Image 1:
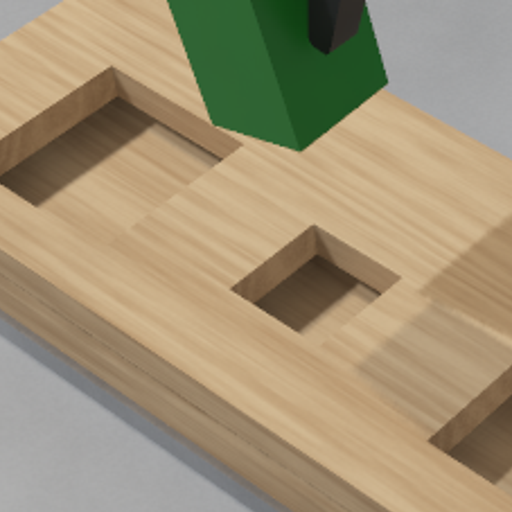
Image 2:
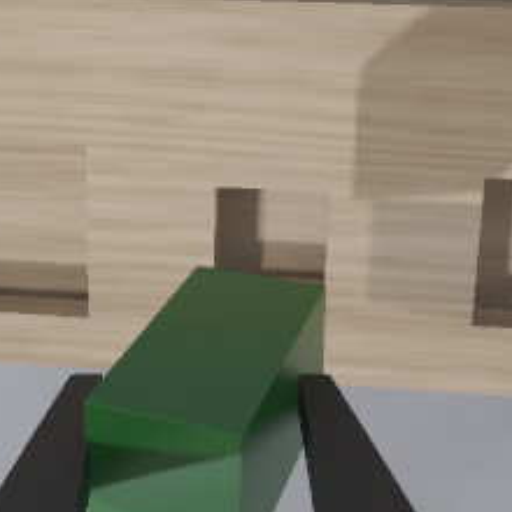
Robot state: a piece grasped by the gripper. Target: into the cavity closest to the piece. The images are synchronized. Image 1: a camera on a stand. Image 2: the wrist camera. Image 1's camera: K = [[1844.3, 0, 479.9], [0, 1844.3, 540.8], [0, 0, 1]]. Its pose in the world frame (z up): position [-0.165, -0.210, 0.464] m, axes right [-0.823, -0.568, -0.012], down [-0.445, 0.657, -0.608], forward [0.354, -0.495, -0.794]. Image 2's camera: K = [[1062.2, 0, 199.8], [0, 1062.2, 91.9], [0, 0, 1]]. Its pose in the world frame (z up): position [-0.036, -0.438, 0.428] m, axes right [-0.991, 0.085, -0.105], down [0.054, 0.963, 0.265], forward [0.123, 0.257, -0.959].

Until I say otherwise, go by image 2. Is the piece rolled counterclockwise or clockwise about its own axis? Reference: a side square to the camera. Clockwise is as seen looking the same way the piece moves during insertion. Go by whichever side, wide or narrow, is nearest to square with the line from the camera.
counterclockwise
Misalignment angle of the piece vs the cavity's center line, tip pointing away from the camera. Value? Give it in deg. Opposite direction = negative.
-2
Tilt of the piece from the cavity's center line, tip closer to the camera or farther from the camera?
closer
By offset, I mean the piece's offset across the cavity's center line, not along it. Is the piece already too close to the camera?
Yes
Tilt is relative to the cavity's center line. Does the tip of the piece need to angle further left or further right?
Further left
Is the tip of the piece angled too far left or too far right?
Too far right
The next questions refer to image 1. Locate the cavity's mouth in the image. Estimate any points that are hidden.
(316, 283)
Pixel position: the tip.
(300, 105)
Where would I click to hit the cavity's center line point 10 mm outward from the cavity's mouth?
(310, 236)
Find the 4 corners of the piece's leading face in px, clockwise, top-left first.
(212, 126), (299, 60), (389, 84), (301, 153)
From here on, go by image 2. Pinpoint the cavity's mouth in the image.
(270, 242)
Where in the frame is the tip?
(260, 334)
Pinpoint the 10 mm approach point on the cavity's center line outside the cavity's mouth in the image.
(267, 266)
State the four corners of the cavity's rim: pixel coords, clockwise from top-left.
(215, 186), (329, 192), (324, 296), (213, 290)
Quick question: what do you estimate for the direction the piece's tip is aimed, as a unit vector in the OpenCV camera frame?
[0.35, -0.27, 0.90]
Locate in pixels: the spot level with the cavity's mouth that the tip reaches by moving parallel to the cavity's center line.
(270, 237)
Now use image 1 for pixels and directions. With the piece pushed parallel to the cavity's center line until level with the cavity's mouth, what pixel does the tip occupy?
(320, 279)
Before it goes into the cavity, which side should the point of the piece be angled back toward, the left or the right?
It should be angled back toward the left.
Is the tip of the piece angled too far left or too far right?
Too far right
